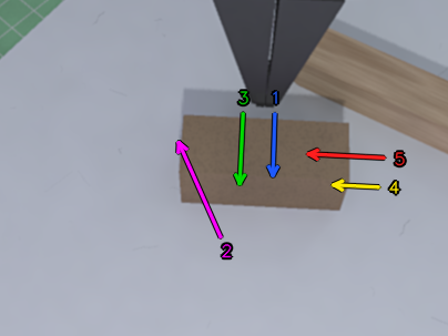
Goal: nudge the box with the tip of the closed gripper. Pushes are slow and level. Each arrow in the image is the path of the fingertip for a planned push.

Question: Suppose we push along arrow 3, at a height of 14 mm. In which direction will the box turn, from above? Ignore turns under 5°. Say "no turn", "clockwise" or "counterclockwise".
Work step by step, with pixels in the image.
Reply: The push goes from (243, 113) to (239, 183).
In the image, it goes mostly down.
The center of mass is at (263, 163). Projected to the push's height, it's at (262, 167).
The push's line passes left of the center of mass.
Pushing down, left of the center of mass, turns it counterclockwise.
Answer: counterclockwise
